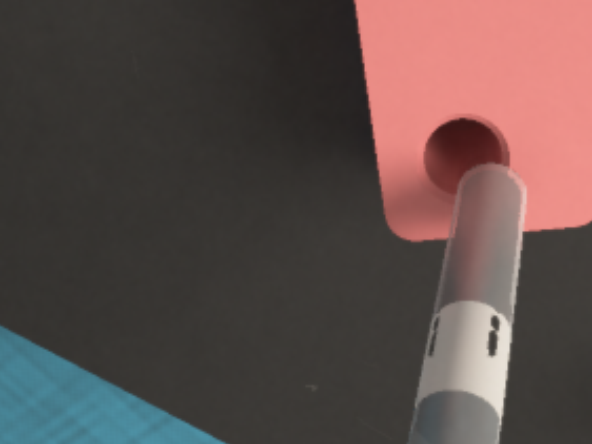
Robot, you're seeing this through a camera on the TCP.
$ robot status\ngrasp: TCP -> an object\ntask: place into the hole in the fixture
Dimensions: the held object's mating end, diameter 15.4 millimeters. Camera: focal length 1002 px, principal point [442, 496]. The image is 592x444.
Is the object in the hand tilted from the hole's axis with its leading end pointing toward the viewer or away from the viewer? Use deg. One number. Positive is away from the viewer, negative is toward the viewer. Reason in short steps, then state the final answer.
Leading end at [492, 192]
50 mm back along its center line: [469, 341]
If it were straight, that would be at [502, 303]
The difference has a component of 37.9 px away from the viewer
At about 4.7 px/mm, that's 37.9 / 4.7 = 8.1 mm
Its tail end leans asin(8.1 / 50) = 9° that way, so its leading end points toward the viewer
So: -9
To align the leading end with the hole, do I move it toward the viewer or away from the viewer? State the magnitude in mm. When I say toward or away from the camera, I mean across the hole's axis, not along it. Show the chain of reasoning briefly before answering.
Leading end at [492, 192], hole at [462, 160]
Gap along the axis ≈ 4.1 mm
Pushed straight in, it lands at [491, 184]
Its miss has a component of 26.1 px away from the viewer
Scale that way ≈ 4.36 px/mm
Offset = 26.1 / 4.36 = 6.0 mm
So: toward, 6.0 mm
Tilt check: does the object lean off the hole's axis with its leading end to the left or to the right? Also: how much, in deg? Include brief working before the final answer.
Leading end at [492, 192]
50 mm back along its center line: [469, 341]
If it were straight, that would be at [502, 303]
The difference has a component of 36.1 px to the left
At about 5.37 px/mm, that's 36.1 / 5.37 = 6.7 mm
Its tail end leans asin(6.7 / 50) = 8° that way, so its leading end points to the right
So: right, 8°
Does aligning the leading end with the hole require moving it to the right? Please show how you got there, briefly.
Leading end at [492, 192], hole at [462, 160]
Gap along the axis ≈ 4.1 mm
Pushed straight in, it lands at [491, 184]
Its miss has a component of 27.2 px to the right
Scale that way ≈ 4.49 px/mm
Offset = 27.2 / 4.49 = 6.1 mm
So: no
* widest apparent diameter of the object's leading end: 62 px
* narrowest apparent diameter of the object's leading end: 54 px
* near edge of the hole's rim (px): [459, 121]
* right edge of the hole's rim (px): [502, 157]
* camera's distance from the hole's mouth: 23.4 cm
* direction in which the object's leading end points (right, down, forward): [0.12, -0.76, 0.64]
